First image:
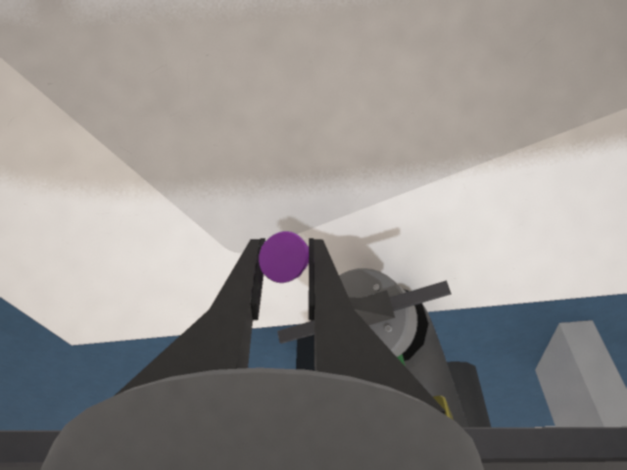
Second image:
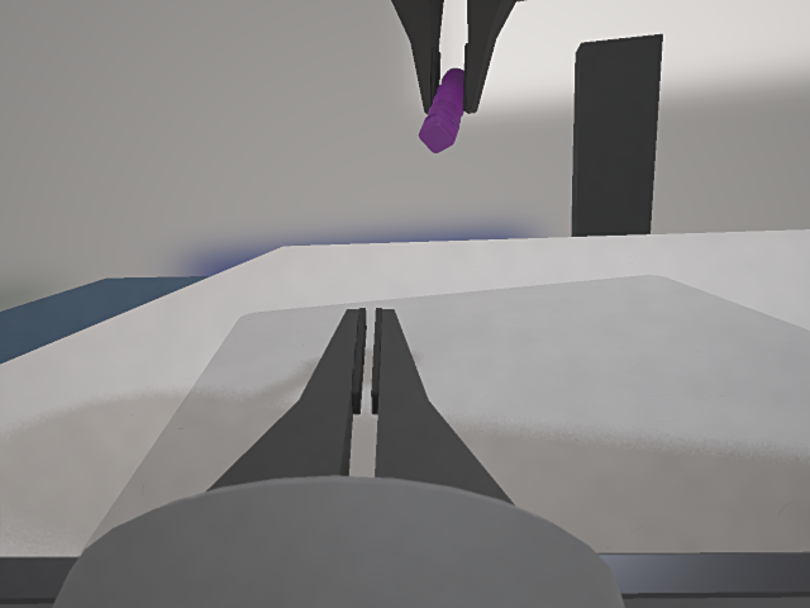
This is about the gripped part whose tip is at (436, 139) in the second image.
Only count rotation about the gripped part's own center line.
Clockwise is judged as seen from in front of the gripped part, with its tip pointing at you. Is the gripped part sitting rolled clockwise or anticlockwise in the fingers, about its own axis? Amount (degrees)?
anticlockwise, 26 deg
